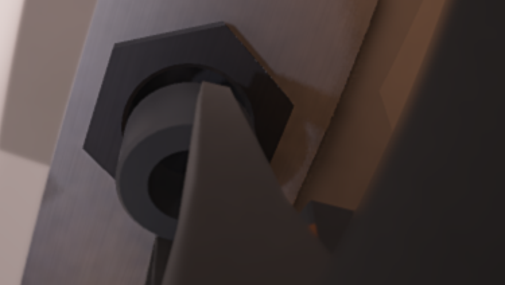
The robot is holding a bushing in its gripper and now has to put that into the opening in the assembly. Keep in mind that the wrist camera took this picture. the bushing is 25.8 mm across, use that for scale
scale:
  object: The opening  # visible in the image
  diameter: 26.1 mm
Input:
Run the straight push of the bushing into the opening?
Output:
Not yet. Tilt the bushing's back end 3 degrees right and 6 degrees to the near side, pivoting on its leading end. Then slide it straight in.

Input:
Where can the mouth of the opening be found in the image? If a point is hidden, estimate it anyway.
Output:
x=188, y=128

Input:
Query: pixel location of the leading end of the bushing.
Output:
x=189, y=143

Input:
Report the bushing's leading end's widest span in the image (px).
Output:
131 px

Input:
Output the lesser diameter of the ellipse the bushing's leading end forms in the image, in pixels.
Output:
114 px

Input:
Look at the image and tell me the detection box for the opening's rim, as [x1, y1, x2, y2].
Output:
[126, 68, 249, 182]

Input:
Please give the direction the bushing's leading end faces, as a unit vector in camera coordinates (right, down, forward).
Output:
[0.04, -0.36, 0.93]

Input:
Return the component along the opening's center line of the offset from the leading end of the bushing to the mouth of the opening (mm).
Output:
8.5 mm

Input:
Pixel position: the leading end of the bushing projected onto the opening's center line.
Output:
x=190, y=143

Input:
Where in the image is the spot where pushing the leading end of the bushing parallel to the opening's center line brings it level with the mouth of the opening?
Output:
x=187, y=127
